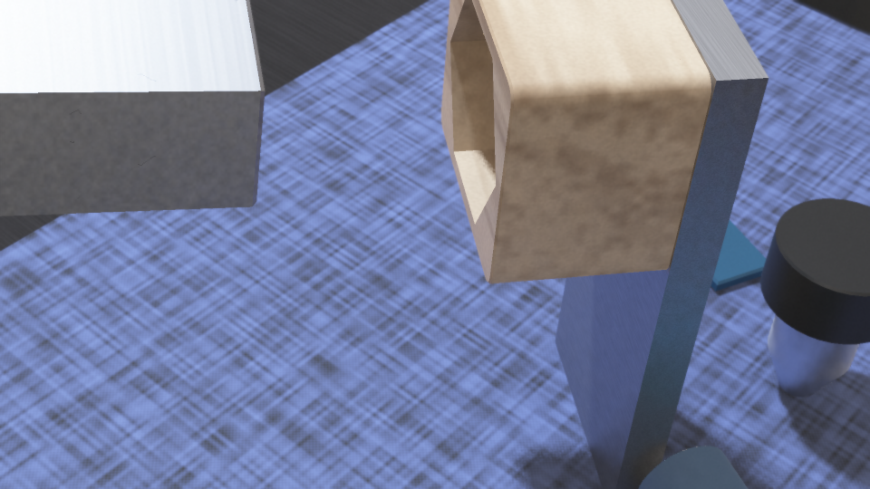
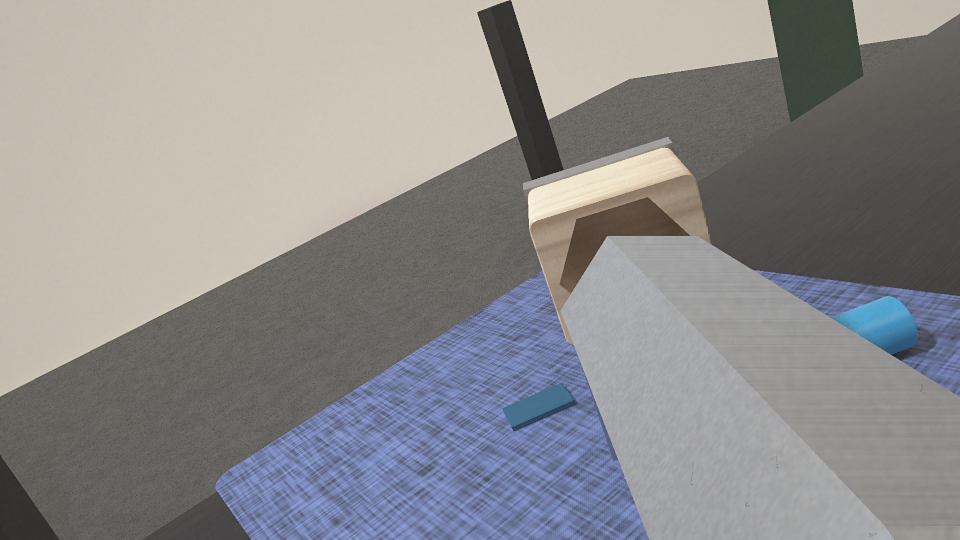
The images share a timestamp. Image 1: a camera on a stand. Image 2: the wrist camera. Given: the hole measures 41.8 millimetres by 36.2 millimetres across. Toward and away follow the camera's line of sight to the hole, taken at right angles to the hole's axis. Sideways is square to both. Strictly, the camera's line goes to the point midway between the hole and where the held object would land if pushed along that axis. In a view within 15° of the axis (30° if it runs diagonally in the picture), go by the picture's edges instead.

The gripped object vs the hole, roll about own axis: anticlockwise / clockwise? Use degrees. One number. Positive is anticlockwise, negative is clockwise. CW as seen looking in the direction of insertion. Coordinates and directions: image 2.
-19

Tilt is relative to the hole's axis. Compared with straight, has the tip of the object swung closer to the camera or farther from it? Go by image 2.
farther

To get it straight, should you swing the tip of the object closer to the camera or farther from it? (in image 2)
closer

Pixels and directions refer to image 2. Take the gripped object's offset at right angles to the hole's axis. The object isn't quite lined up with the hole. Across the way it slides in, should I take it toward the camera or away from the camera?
away

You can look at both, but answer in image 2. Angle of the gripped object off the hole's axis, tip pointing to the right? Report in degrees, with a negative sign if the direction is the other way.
-6
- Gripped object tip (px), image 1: [240, 101]
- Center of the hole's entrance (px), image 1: [471, 109]
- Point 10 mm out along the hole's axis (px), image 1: [416, 112]
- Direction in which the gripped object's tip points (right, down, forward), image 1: [0.94, -0.05, 0.33]
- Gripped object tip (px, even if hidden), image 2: [647, 309]
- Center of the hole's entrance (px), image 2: [628, 264]
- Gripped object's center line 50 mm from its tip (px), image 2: [714, 392]
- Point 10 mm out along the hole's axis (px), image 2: [633, 277]
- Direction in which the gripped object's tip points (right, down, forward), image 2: [0.00, -0.23, 0.97]
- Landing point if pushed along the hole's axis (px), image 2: [624, 250]
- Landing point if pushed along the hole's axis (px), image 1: [473, 88]
